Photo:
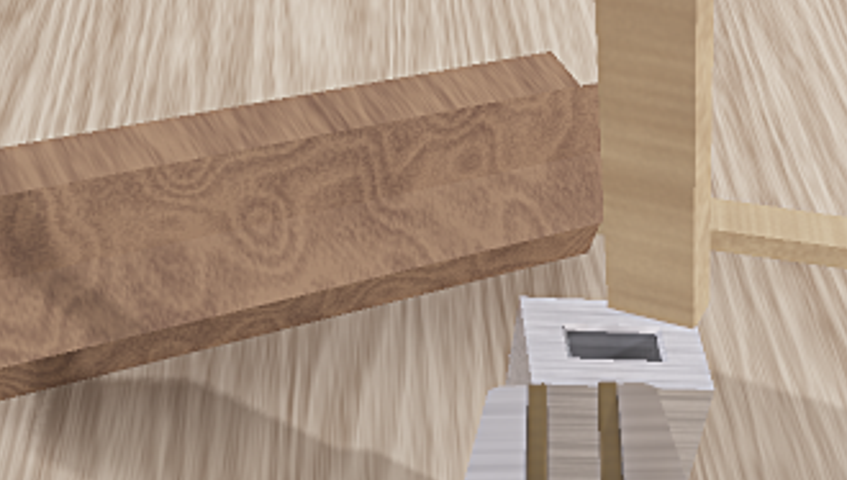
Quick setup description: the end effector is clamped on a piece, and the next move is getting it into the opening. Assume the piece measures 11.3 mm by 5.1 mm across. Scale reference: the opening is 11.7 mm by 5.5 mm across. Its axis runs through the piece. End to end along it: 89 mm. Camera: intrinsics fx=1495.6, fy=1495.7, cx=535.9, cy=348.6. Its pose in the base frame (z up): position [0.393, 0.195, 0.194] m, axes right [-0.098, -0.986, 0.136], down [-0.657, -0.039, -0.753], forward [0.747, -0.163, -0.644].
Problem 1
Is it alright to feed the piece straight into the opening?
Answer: Not yet. Tilt the piece's tail end 11.1° right and 2.5° away from the camera, pivoting on its leading end. Roll it 31.3° counterclockwise, as seen from its tail end. Shift the piece 4.2 mm left and 1.5 mm away from the camera. Then push it straight in.
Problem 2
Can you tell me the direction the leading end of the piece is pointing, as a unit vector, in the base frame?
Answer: [-0.01, -0.20, -0.98]
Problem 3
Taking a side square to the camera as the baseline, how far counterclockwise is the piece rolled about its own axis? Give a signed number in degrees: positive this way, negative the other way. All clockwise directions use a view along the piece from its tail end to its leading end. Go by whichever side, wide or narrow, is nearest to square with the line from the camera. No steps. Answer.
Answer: -22.6
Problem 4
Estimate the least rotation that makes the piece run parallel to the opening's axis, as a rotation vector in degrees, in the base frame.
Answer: [11, -1, 0]
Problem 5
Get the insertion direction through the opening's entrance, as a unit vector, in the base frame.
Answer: [0.00, 0.00, -1.00]
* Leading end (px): (658, 306)
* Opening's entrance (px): (615, 342)
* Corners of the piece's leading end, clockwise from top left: (623, 283), (709, 304), (693, 329), (607, 307)
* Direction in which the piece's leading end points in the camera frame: [0.06, 0.76, 0.65]
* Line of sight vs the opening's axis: 50.8°
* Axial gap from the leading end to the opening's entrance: 8.3 mm
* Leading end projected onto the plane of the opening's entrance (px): (645, 357)
